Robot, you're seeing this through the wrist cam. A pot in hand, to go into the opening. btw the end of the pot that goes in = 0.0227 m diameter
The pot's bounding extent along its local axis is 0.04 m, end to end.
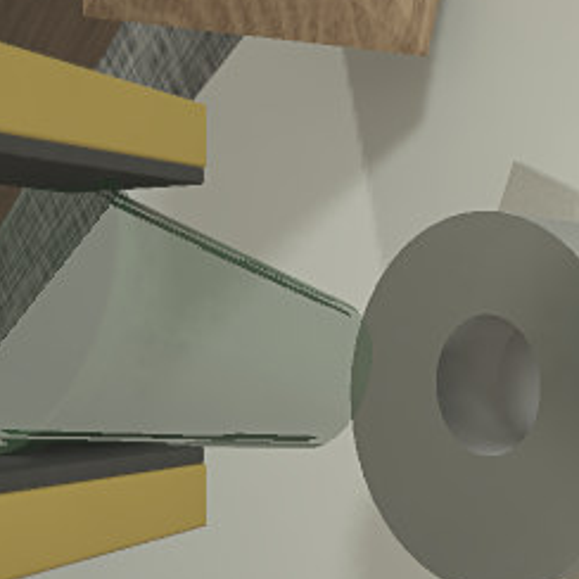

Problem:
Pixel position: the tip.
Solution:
(319, 373)
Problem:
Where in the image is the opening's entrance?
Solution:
(486, 385)
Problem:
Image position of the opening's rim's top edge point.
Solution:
(482, 314)
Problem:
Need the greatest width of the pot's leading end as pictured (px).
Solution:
152
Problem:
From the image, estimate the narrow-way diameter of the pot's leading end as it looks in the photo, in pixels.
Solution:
94
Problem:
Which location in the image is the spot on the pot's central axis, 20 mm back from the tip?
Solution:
(193, 343)
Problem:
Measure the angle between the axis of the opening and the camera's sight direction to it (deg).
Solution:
44.6
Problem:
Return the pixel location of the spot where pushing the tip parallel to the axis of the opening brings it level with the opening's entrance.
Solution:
(473, 365)
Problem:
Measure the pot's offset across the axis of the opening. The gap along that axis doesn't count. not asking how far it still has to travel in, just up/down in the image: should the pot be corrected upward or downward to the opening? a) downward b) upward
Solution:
a
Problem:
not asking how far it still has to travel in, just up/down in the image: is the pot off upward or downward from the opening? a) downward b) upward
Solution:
b
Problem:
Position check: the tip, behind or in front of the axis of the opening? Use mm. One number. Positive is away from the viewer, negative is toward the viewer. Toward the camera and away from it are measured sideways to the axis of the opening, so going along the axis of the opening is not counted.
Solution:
2.9
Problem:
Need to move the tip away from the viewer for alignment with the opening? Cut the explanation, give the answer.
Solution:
no
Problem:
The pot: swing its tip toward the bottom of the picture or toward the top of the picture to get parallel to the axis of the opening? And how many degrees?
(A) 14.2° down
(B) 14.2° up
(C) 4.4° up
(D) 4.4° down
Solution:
B
